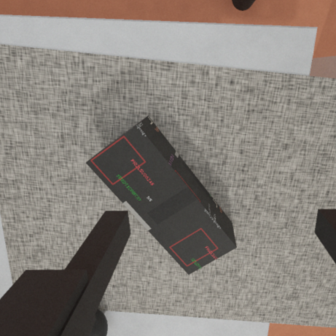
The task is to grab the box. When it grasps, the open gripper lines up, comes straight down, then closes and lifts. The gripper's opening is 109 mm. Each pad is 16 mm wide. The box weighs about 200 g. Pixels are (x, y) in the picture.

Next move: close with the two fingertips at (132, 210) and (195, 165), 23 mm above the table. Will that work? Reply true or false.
true
